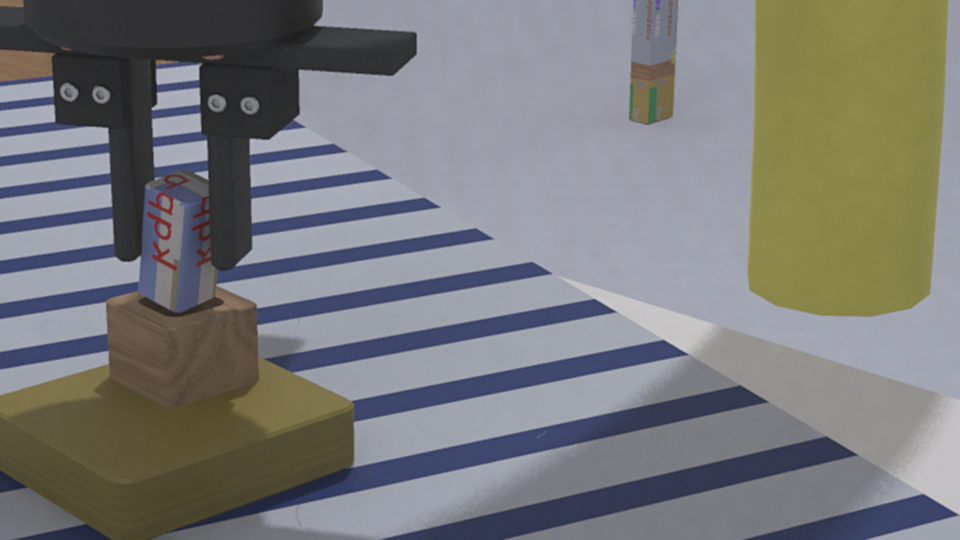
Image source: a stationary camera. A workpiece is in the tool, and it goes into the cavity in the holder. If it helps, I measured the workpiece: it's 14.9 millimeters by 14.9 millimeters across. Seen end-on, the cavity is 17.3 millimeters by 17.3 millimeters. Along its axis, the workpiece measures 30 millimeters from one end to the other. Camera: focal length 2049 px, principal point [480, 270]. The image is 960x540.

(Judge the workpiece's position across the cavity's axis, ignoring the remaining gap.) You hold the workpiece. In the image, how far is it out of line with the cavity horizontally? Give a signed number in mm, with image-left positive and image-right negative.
+1.0 mm

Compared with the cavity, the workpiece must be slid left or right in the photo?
Right

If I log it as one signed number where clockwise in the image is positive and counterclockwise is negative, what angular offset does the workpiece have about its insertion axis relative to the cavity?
-11°

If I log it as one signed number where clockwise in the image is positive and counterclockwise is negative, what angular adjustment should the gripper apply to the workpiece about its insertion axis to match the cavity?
11°
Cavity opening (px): [181, 301]

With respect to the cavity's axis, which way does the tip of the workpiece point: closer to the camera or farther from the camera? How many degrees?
Farther, 10°

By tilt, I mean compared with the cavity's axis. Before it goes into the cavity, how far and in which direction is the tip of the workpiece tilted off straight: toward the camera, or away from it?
10° away from the camera
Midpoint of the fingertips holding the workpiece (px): [184, 256]
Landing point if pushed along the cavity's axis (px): [177, 304]
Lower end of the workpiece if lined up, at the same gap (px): [180, 292]
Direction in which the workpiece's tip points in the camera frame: [-0.14, 0.87, 0.47]

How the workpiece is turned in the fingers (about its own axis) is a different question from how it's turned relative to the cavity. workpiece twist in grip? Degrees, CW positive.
+24°
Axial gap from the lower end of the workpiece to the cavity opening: 2.6 mm
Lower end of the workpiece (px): [176, 294]

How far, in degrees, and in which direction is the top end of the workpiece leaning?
6° to the right
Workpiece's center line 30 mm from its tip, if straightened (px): [172, 179]
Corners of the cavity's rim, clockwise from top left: [132, 300], [189, 285], [229, 303], [172, 319]

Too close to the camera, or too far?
Too close.
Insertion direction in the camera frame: [-0.01, 0.94, 0.33]
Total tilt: 11°
